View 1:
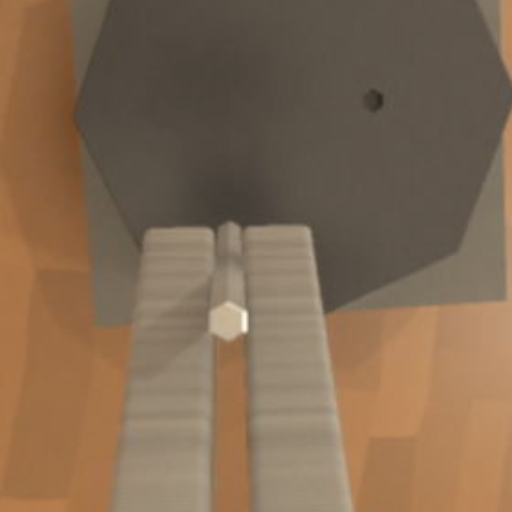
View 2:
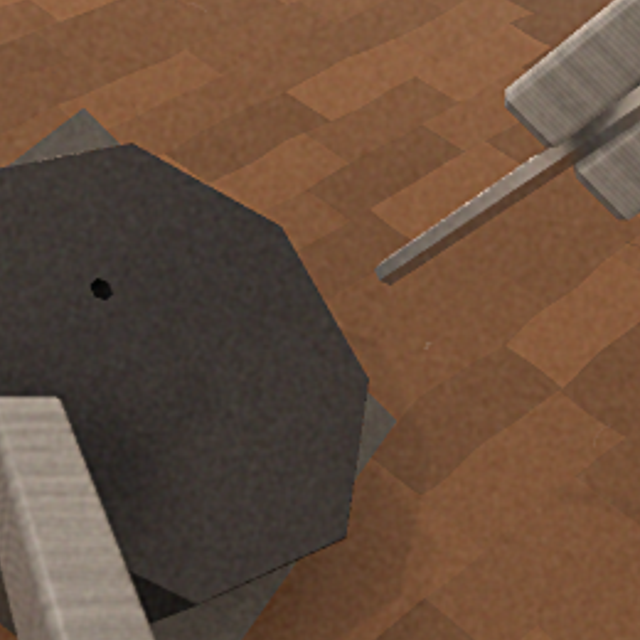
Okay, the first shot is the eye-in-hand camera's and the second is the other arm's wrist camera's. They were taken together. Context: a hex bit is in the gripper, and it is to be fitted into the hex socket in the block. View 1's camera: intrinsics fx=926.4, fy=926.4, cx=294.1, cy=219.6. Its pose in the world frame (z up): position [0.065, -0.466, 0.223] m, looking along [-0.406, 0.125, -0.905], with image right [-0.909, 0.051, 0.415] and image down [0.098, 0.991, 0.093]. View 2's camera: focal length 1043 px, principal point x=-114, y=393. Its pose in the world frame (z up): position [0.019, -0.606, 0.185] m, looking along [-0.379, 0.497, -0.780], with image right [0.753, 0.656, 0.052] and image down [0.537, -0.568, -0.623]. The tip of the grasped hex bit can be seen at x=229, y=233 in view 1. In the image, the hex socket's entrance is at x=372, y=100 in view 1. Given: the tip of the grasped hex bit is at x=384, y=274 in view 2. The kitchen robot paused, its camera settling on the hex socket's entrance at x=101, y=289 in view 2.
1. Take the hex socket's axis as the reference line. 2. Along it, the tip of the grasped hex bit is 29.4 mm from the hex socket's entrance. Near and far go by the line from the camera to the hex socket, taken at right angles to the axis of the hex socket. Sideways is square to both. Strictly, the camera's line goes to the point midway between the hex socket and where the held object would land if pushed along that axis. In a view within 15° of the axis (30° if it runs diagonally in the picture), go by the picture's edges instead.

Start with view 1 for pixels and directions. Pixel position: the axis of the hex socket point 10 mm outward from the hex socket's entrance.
x=379, y=100
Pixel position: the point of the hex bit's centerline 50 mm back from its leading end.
x=228, y=281
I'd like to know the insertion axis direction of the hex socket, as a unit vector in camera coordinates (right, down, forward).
[-0.07, -0.12, 0.99]
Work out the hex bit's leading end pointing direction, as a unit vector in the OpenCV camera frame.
[-0.07, -0.12, 0.99]
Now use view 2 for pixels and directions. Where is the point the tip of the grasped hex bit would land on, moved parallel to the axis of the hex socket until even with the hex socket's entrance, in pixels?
x=280, y=345
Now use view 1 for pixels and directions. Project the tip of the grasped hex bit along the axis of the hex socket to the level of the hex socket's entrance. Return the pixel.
x=229, y=215
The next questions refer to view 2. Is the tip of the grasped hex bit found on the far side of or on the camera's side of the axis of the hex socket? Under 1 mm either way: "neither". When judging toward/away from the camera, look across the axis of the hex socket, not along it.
Far side
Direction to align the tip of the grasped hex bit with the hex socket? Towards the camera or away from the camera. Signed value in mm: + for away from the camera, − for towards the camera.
-27.0
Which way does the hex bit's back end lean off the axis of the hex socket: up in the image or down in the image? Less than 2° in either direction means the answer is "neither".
neither
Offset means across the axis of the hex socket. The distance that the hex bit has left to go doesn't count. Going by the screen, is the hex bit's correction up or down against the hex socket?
The correction is up on the screen.
